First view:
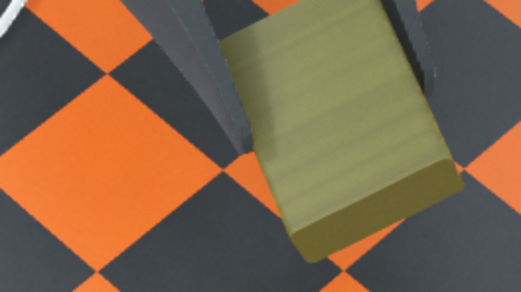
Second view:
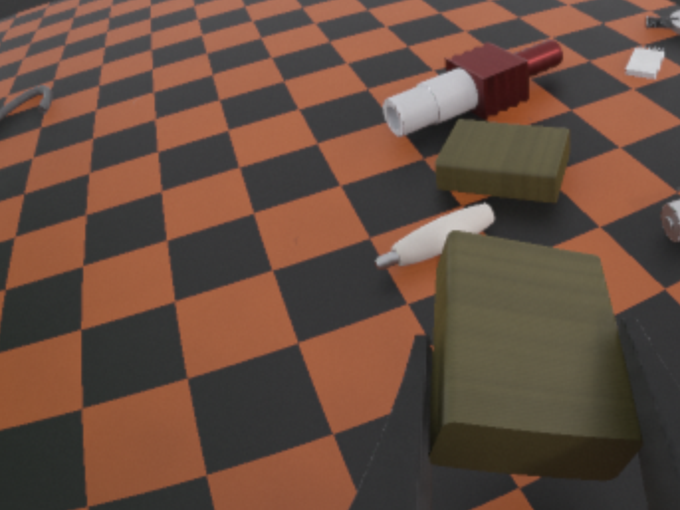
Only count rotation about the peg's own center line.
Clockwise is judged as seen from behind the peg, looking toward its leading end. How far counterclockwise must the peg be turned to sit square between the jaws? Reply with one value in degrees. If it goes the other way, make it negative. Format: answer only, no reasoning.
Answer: 18
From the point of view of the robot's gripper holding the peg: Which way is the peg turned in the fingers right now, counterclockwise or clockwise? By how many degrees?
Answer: 18° clockwise
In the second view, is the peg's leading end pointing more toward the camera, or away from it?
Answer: away
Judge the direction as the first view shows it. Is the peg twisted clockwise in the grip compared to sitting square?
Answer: no
